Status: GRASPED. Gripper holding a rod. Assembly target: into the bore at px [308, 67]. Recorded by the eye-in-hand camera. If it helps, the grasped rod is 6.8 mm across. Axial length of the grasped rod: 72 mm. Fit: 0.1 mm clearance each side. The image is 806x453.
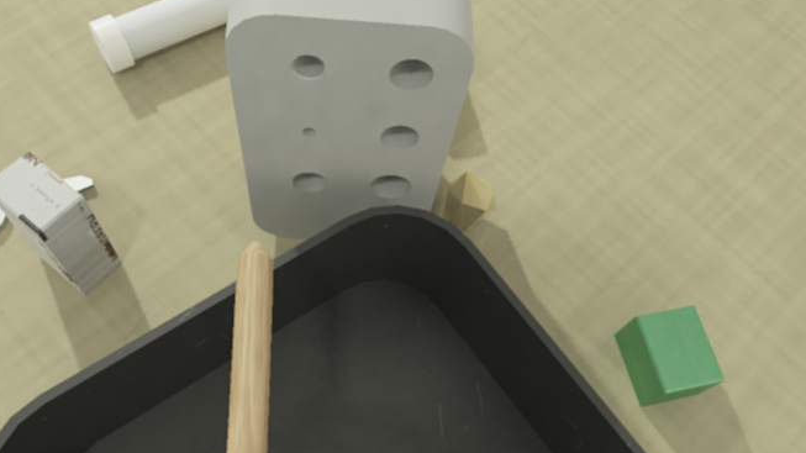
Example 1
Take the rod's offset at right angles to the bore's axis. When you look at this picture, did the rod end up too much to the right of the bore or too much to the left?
left
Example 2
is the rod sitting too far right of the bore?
no
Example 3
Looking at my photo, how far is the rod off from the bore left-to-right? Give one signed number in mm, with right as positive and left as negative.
-8.1 mm
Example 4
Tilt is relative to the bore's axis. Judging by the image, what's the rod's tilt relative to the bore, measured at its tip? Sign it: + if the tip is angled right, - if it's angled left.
-2°
